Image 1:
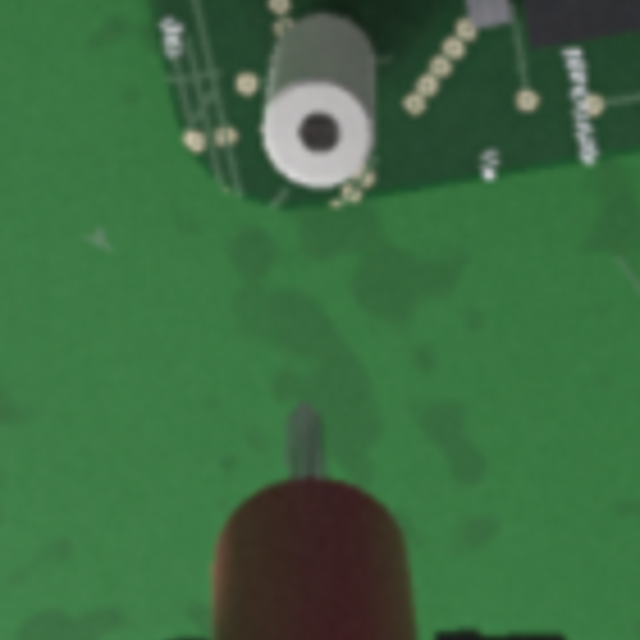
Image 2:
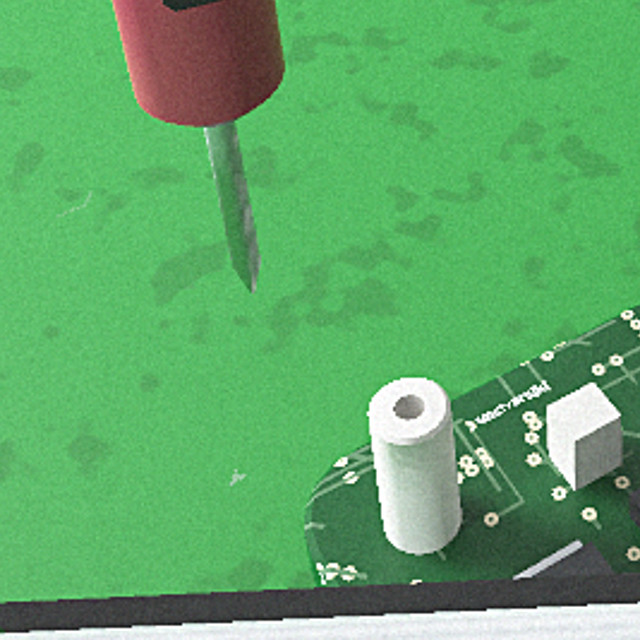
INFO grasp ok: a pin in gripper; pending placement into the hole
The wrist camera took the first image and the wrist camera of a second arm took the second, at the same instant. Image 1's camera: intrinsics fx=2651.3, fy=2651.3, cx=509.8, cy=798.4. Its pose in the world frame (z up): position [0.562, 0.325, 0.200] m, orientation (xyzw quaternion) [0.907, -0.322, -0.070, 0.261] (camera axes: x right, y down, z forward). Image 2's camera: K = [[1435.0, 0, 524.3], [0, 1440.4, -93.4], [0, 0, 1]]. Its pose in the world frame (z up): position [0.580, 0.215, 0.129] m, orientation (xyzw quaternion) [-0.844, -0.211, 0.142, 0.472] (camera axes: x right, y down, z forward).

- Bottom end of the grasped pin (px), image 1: (303, 401)
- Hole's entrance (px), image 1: (319, 133)
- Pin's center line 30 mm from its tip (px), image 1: (314, 621)
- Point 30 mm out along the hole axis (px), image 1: (308, 290)
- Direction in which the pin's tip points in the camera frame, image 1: [-0.09, -0.52, 0.85]
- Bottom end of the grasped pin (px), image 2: (252, 292)
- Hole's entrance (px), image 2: (409, 407)
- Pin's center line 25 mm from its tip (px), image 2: (206, 56)
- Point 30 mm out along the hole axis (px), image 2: (378, 153)
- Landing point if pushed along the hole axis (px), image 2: (281, 442)
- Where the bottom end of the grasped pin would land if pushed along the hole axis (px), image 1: (310, 298)
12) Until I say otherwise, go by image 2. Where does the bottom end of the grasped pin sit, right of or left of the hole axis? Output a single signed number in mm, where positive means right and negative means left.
-11.7
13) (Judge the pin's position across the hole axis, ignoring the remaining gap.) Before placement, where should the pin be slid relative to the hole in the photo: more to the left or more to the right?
It should be slid more to the right.
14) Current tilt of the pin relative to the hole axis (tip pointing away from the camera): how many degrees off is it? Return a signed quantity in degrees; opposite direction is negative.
3
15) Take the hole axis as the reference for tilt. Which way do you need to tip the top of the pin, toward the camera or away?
away
